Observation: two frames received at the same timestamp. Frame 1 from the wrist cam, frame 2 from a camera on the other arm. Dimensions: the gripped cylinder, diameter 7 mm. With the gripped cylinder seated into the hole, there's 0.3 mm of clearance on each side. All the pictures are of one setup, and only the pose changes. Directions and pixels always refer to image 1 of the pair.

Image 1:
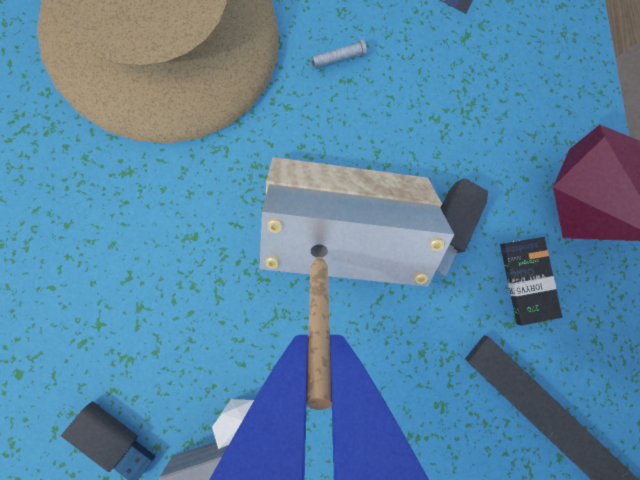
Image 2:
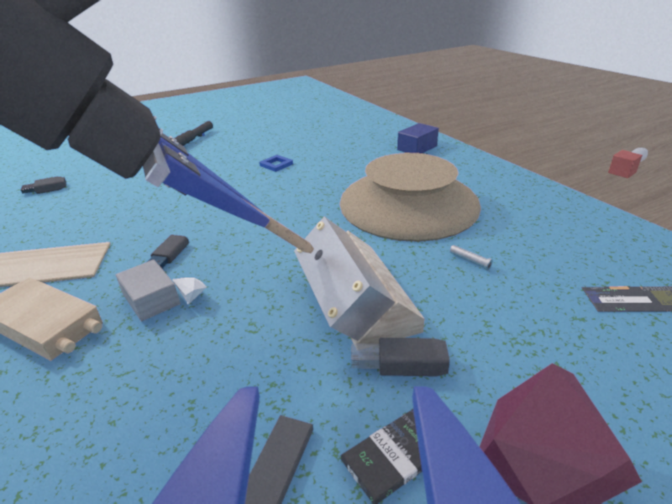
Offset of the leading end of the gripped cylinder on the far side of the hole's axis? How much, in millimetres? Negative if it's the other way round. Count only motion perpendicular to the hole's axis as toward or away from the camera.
0.0
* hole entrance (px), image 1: (319, 251)
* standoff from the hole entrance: 6.1 mm

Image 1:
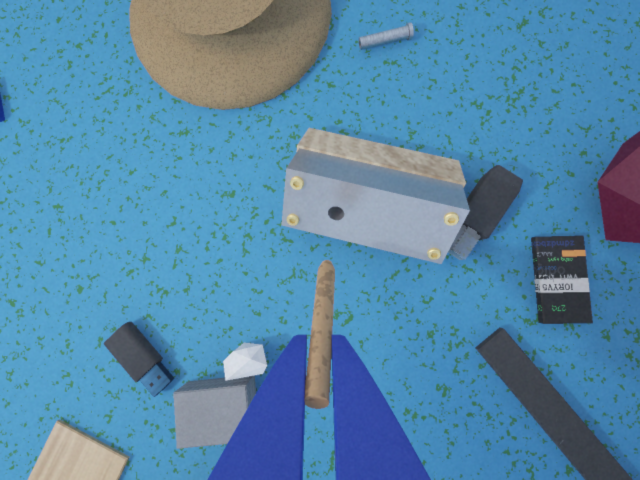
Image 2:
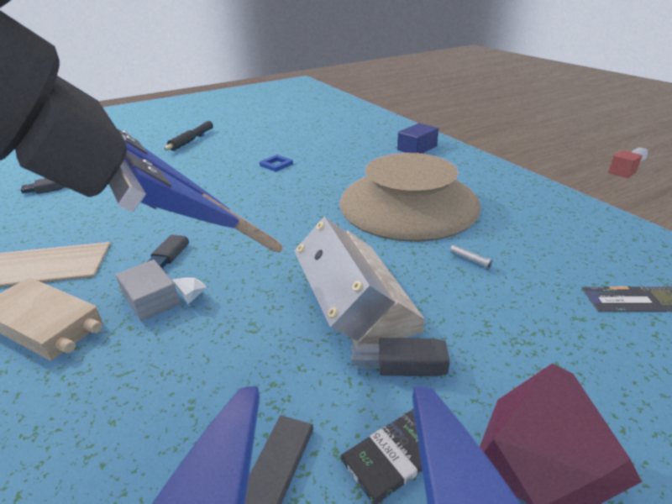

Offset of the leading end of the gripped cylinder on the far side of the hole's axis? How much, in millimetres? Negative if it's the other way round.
9.0
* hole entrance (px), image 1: (336, 213)
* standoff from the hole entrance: 24.1 mm

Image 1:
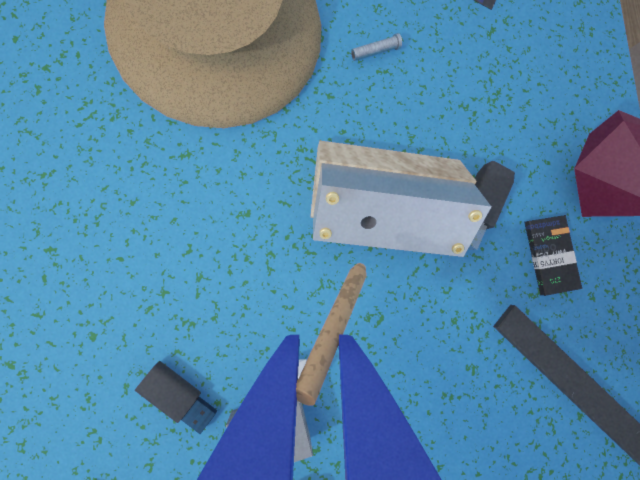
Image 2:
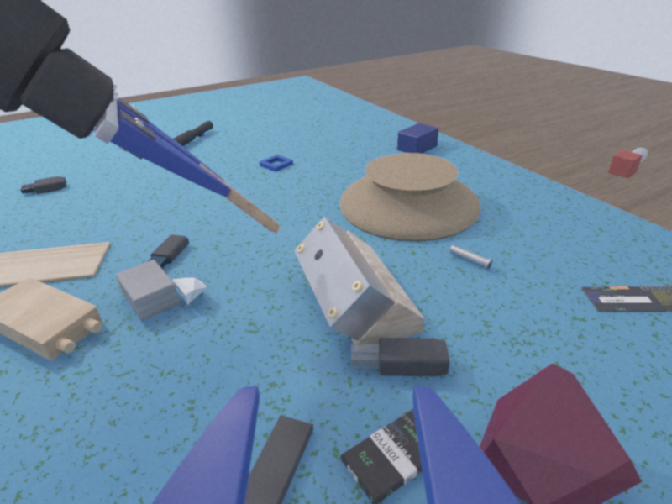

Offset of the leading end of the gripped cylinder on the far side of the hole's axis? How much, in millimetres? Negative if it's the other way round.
0.1
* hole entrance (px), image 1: (368, 222)
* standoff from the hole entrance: 28.8 mm

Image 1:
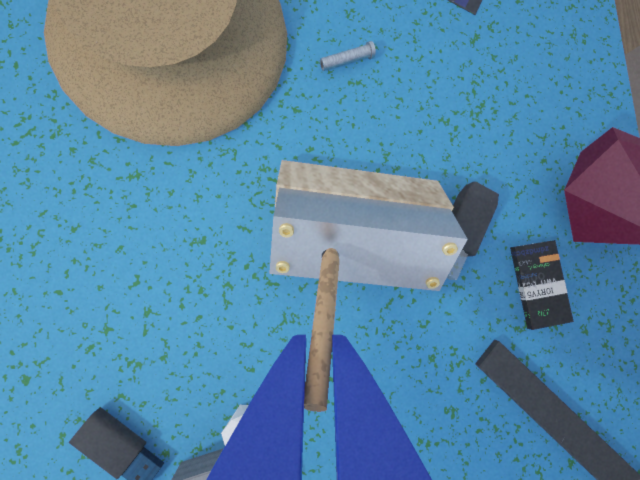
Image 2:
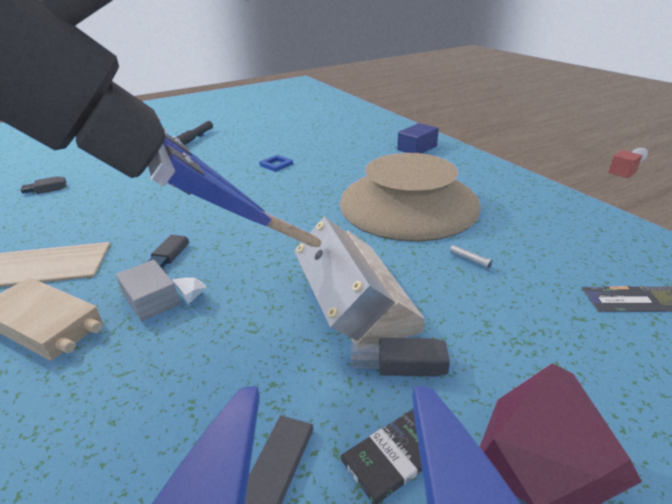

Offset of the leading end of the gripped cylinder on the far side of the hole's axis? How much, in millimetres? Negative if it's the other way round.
-5.9
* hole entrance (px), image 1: (330, 255)
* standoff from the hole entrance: 4.2 mm

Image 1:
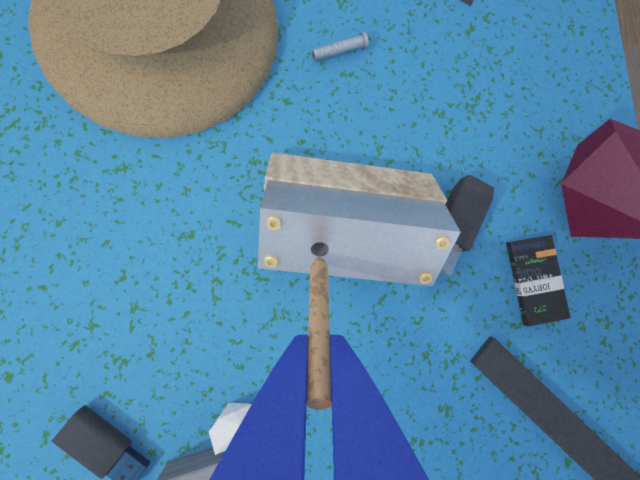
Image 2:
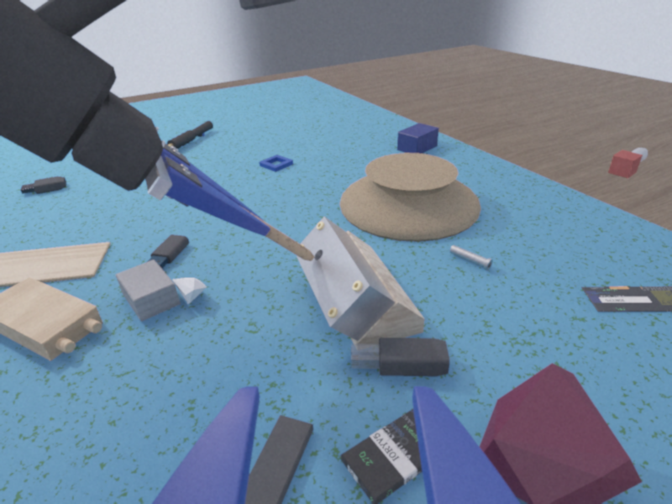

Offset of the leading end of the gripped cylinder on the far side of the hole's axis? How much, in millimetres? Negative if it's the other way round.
4.0
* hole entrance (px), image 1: (319, 249)
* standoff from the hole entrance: 2.5 mm

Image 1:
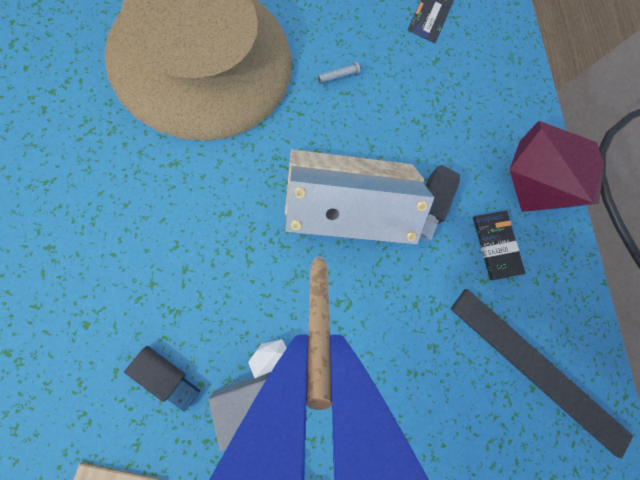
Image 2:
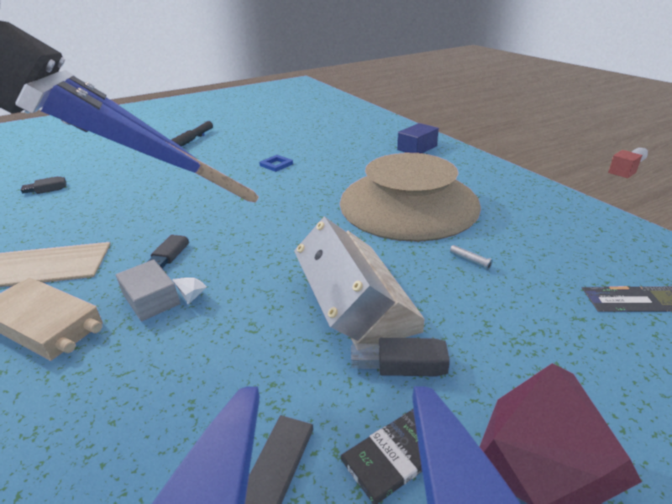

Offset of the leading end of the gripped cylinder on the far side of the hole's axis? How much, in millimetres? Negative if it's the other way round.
-7.4
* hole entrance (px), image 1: (332, 214)
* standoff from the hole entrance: 50.3 mm
